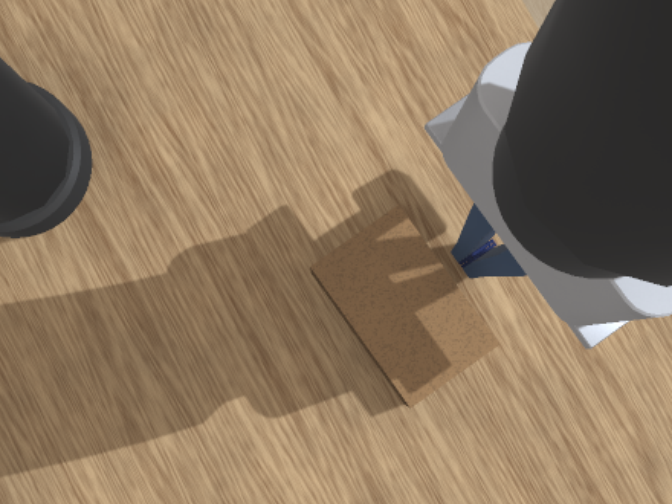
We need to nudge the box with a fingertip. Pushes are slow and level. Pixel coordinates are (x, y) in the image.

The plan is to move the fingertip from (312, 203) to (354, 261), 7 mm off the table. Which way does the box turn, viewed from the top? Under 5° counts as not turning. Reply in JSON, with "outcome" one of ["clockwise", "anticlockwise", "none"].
{"outcome": "none"}
